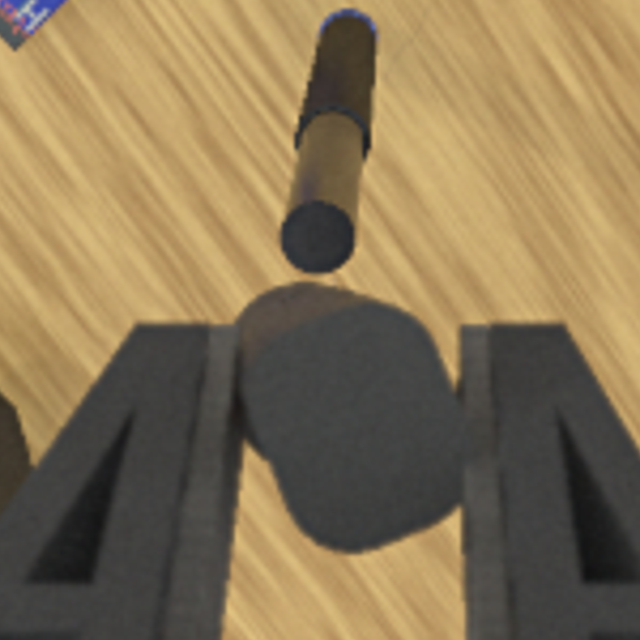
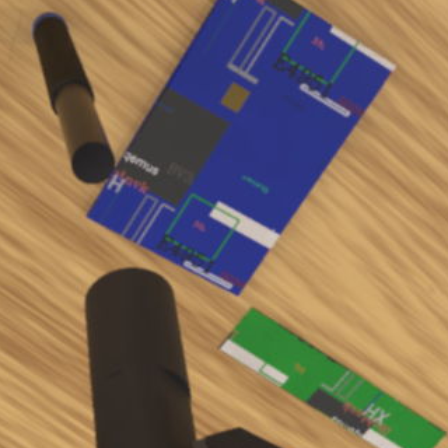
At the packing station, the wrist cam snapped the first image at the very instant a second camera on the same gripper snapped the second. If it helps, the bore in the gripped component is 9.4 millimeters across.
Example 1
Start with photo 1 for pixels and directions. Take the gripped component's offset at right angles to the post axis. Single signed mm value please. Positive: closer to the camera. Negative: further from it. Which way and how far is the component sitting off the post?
4.6

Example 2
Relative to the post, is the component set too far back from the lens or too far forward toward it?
Too far forward toward the lens, 4.6 mm.

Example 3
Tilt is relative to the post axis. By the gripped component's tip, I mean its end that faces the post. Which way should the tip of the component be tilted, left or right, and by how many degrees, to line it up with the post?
Right, 4 degrees

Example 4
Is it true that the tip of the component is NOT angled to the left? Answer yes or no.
no

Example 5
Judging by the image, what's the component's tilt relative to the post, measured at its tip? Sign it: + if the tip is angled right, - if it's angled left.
-4°

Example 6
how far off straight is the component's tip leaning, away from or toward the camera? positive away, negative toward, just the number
+17°

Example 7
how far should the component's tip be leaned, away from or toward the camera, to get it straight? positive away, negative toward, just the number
-17°

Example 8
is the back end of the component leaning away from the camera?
no
